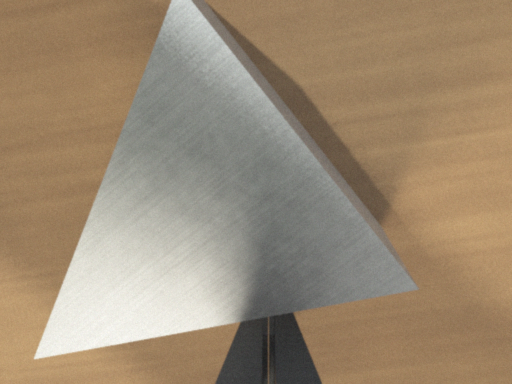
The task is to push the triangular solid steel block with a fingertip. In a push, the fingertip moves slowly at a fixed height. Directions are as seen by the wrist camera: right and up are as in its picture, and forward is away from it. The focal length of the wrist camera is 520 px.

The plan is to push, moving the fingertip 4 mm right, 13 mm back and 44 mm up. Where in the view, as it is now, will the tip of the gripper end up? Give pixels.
(285, 161)

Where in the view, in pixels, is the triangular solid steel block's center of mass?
(217, 197)

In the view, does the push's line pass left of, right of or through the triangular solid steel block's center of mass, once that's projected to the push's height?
Right of it

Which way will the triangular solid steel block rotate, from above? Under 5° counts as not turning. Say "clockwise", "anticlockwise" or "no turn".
anticlockwise

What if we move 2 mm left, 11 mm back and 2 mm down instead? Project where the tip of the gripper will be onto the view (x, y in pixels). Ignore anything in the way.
(263, 338)
